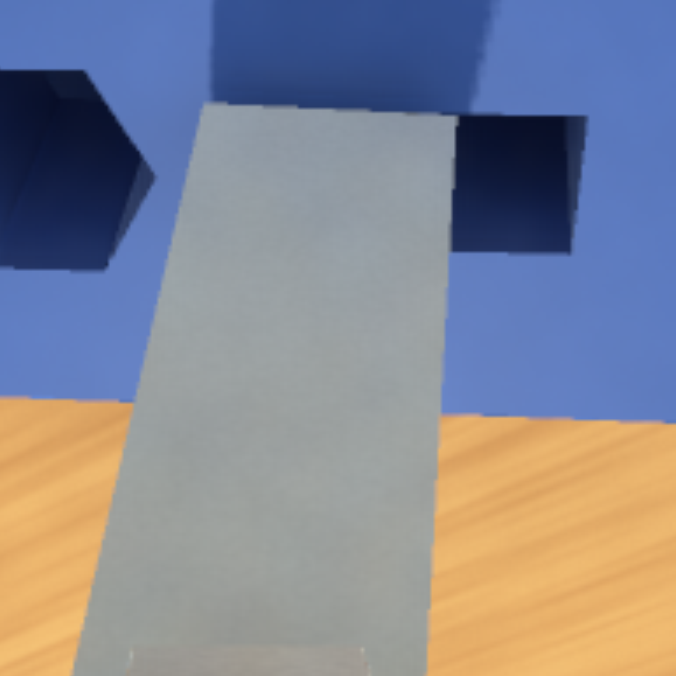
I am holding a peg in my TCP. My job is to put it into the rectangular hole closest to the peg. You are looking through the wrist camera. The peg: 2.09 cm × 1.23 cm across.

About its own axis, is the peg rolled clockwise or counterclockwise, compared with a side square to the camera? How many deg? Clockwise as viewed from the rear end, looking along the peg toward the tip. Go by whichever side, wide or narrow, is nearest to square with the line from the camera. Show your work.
Across its tip, its midline runs from [216, 164] to [440, 176]
Square to the camera, that would run from [216, 155] to [439, 185]
So it's rolled about 5° counterclockwise
Final answer: counterclockwise, 5°

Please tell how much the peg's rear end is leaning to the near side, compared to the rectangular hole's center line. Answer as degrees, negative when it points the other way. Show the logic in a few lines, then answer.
If it were straight, the peg would be seen about 27° from end-on
It's seen about 32° from end-on
Its rear end leans 32 - 27 = 5° to the far side, so its tip points to the near side
Final answer: -5

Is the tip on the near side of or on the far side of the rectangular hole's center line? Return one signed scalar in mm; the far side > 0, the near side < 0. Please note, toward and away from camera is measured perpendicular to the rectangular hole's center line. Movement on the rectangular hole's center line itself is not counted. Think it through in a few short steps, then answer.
Tip at [327, 170], rectangular hole at [454, 184]
Gap along the axis ≈ 1.9 mm
Pushed straight in, it lands at [329, 159]
Its miss has a component of 14.2 px to the near side
Scale that way ≈ 10.87 px/mm
Offset = 14.2 / 10.87 = 1.3 mm
Final answer: -1.3

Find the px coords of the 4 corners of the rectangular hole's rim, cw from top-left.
[332, 111], [588, 116], [571, 254], [331, 247]

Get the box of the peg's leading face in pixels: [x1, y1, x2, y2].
[214, 107, 446, 230]

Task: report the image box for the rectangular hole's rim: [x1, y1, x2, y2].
[331, 111, 588, 254]

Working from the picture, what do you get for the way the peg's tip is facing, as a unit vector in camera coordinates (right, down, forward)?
[0.11, -0.77, 0.63]

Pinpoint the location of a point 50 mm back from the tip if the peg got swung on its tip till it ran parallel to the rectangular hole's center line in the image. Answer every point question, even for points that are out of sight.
[269, 534]
